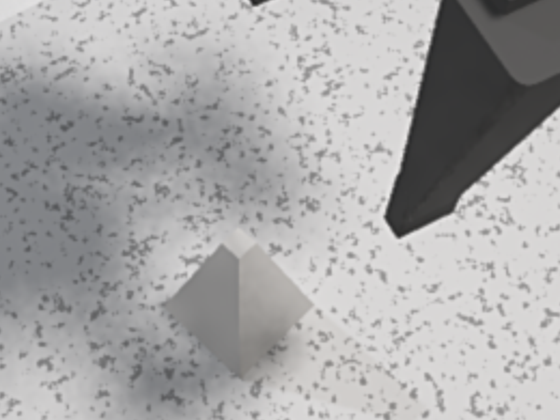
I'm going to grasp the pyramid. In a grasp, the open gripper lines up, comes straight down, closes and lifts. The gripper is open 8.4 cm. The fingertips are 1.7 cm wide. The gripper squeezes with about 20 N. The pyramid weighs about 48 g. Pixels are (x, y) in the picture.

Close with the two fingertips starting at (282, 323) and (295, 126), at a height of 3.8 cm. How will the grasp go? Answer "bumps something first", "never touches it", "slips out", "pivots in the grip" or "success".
slips out
